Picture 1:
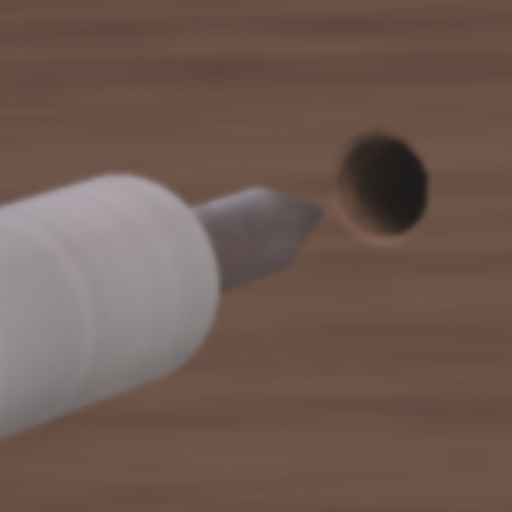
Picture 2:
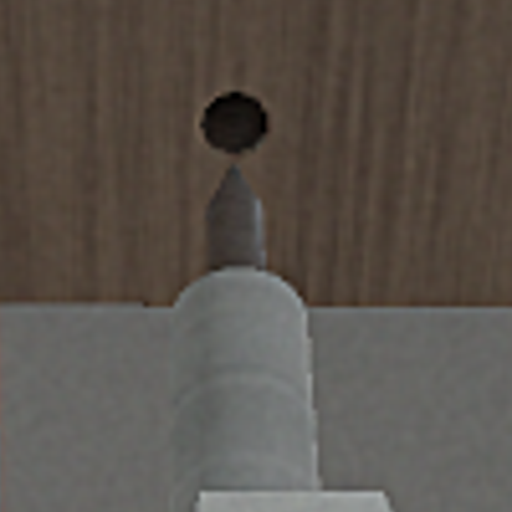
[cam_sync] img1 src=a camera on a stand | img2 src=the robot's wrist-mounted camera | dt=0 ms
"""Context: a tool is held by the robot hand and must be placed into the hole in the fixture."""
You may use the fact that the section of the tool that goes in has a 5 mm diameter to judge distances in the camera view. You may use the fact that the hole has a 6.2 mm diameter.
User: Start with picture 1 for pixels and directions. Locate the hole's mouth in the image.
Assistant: (380, 188)

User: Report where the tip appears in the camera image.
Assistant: (317, 212)

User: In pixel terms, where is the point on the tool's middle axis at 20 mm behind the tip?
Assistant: (163, 265)

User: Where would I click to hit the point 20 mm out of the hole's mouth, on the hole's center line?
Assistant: (220, 232)

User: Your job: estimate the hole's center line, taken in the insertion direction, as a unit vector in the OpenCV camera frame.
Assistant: [0.39, -0.09, 0.92]

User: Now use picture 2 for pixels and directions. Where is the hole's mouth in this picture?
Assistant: (233, 125)

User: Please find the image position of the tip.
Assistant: (233, 168)

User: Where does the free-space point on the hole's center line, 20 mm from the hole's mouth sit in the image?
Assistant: (242, 236)

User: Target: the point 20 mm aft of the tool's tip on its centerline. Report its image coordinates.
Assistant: (237, 294)

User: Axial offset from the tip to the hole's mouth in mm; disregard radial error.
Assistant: 8.2 mm

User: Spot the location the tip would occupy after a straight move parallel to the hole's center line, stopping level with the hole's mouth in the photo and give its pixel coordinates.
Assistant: (229, 125)

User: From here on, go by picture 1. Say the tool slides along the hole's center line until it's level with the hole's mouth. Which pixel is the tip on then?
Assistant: (380, 194)

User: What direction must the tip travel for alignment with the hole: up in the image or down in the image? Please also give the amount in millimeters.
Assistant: Up, 0.4 mm

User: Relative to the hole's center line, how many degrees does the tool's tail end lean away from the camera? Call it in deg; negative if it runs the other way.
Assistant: -2.0

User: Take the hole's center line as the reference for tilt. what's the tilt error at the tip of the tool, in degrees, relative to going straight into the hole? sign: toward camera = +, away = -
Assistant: -2.0°

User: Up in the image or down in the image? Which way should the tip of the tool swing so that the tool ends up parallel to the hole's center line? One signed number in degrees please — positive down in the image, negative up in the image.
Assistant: 1.4

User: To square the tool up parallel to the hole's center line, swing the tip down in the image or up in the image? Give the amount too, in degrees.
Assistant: Down, 1.4 degrees
